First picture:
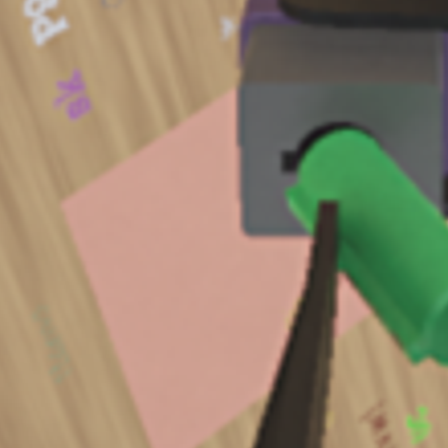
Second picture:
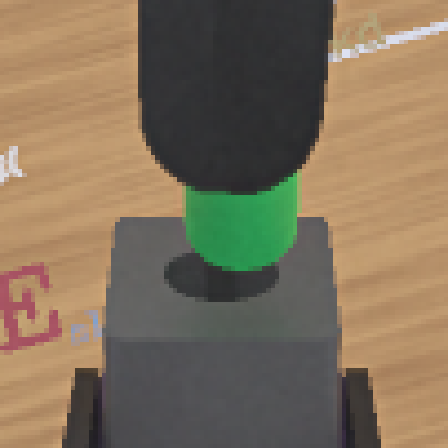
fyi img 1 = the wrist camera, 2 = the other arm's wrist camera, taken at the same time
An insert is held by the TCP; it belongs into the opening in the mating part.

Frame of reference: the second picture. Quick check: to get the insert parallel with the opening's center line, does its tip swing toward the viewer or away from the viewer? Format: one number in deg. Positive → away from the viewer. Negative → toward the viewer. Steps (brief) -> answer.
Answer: If it were straight, the insert would be seen about 64° from end-on
It's seen about 38° from end-on
Its back end leans 64 - 38 = 26° toward the viewer, so its tip points away from the viewer
Final answer: -26

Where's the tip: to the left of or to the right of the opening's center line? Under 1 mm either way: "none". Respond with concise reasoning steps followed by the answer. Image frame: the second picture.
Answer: Tip at (241, 228), opening at (221, 273)
Gap along the axis ≈ 4.6 mm
Pushed straight in, it lands at (241, 273)
Its miss has a component of 19.4 px to the right
Scale that way ≈ 10.7 px/mm
Offset = 19.4 / 10.7 = 1.8 mm
Final answer: right

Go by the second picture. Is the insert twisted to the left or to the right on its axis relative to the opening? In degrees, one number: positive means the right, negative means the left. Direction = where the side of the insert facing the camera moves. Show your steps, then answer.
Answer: Across its tip, its midline runs from (195, 240) to (286, 217)
Matched to the opening, that would run from (193, 228) to (289, 228)
So it's rolled about 18° to the right
Final answer: 18

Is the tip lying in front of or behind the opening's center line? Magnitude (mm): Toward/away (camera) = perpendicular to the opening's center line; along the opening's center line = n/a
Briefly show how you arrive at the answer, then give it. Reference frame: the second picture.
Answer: The second picture: tip at (241, 228), opening at (221, 273)
The first picture: tip at (337, 168), opening at (339, 162)
Let g be the gap along the axis, d the offset away from the second picture's camera, and s the offset to the right in the second picture
s ≈ 1.8 mm
In the second picture it looks 4.1 mm out along the axis: 0.89 g + 0.46 d = 4.1
In the first picture it looks -0.1 mm across the axis (right is positive): -0.99 d - 0.11 s = -0.1
Solving: g = 4.7 mm, d = -0.1 mm
Final answer: in front, 0.1 mm
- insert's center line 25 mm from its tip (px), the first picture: (430, 277)
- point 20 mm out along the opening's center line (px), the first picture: (329, 254)
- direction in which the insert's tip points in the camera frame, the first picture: [-0.42, -0.30, 0.85]
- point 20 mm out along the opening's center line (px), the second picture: (221, 74)
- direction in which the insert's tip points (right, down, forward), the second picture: [0.00, 0.72, 0.70]
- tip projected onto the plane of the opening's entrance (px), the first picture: (340, 149)
